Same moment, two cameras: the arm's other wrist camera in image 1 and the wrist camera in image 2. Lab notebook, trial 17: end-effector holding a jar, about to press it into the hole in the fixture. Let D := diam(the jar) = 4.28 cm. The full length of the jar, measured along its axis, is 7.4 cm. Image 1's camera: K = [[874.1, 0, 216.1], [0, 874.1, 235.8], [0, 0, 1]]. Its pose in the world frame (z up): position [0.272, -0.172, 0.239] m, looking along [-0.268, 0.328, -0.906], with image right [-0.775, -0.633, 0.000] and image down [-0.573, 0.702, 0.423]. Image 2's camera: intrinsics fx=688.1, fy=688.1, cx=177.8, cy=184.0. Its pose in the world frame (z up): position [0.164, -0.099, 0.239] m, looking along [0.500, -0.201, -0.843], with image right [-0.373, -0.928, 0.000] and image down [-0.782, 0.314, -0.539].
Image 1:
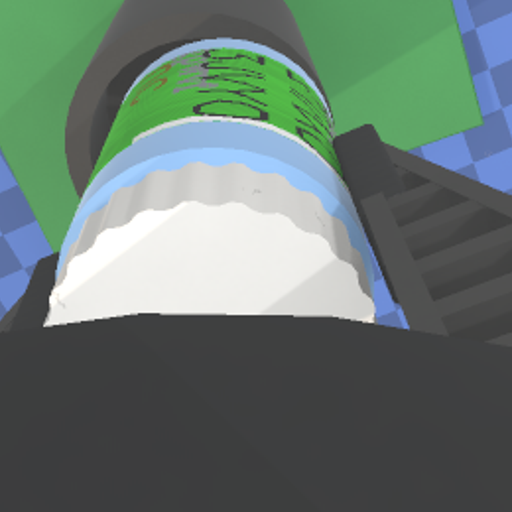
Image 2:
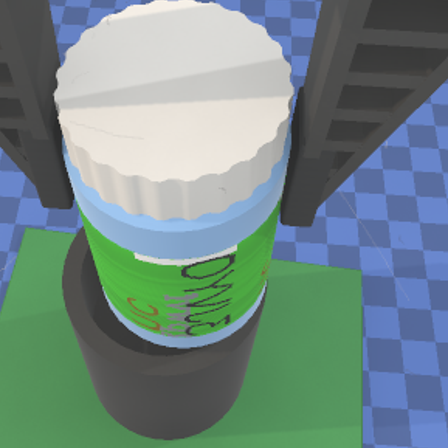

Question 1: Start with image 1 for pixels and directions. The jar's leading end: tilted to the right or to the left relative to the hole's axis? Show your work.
Leading end at (224, 144)
50 mm back along its center line: (216, 262)
If it were straight, that would be at (226, 258)
The difference has a component of 10.0 px to the left
At about 6.91 px/mm, that's 10.0 / 6.91 = 1.4 mm
Its back end leans asin(1.4 / 50) = 2° that way, so its leading end points to the right
Answer: Right
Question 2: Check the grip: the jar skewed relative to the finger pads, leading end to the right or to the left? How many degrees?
Right, 2°
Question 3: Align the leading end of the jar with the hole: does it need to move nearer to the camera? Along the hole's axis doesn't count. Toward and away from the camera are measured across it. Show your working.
Image 1: leading end at (224, 144), hole at (200, 149)
Image 2: leading end at (184, 271), hole at (164, 274)
Let g be the gap along the axis, d the offset away from image 1's camera, and s the offset to the right in image 1
s ≈ 4.7 mm
In image 1 it looks -1.2 mm out along the axis: 0.33 g + 0.94 d - 0.04 s = -1.2
In image 2 it looks 0.6 mm out along the axis: 0.43 g - 0.76 d - 0.48 s = 0.6
Solving: g = 2.9 mm, d = -2.1 mm
Answer: No
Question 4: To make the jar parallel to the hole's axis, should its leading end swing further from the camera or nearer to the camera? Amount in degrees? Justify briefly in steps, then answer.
If it were straight, the jar would be seen about 19° from end-on
It's seen about 20° from end-on
Its back end leans 20 - 19 = 1° further from the camera, so its leading end points nearer to the camera
Answer: Further, 1°
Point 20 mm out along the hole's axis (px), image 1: (198, 186)
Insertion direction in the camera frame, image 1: [0.00, -0.42, 0.91]
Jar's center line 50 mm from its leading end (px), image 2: (178, 162)
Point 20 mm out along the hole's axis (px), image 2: (163, 238)
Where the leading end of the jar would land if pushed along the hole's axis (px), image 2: (184, 275)
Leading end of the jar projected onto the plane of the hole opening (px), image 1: (224, 139)
